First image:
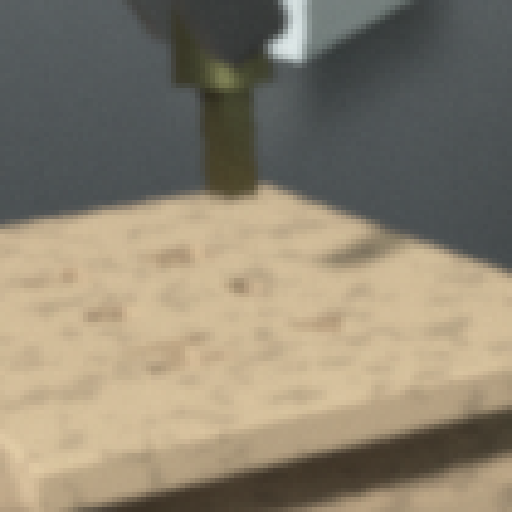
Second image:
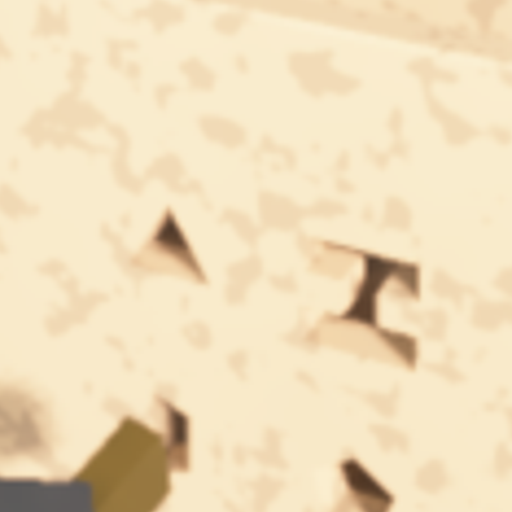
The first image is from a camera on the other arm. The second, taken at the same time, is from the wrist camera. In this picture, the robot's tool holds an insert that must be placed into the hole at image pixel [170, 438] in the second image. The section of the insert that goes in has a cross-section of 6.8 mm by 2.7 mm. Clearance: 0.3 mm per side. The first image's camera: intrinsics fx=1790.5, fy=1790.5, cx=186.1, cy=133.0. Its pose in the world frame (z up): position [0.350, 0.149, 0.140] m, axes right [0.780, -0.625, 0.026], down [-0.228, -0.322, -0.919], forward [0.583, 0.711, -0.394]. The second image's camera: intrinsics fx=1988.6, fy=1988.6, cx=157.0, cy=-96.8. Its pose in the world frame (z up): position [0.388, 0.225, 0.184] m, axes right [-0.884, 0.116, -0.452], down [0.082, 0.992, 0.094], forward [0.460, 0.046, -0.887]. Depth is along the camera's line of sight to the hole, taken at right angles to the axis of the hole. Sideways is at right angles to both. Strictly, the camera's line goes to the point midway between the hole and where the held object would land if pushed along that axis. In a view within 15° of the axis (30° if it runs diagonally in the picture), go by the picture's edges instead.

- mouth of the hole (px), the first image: (246,287)
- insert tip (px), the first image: (229,195)
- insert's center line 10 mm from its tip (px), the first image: (223,94)
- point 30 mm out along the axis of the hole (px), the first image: (225,2)
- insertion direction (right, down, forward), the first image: [0.08, 0.98, 0.18]
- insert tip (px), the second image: (152,457)
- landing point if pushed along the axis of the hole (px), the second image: (227,367)
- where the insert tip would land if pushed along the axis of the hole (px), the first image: (237,313)
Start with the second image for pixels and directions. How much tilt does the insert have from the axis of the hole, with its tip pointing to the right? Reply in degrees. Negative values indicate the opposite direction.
0
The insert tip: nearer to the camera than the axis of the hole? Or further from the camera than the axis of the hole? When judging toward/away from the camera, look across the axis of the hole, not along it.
nearer
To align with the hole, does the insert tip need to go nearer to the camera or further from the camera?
further
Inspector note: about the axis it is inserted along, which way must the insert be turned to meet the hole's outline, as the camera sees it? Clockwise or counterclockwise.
clockwise
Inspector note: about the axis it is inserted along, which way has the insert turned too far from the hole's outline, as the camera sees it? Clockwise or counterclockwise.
counterclockwise
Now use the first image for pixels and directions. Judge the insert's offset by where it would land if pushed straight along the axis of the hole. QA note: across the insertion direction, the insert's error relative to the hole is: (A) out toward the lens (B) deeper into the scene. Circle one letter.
A
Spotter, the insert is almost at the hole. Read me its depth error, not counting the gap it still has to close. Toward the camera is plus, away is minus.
+9 mm
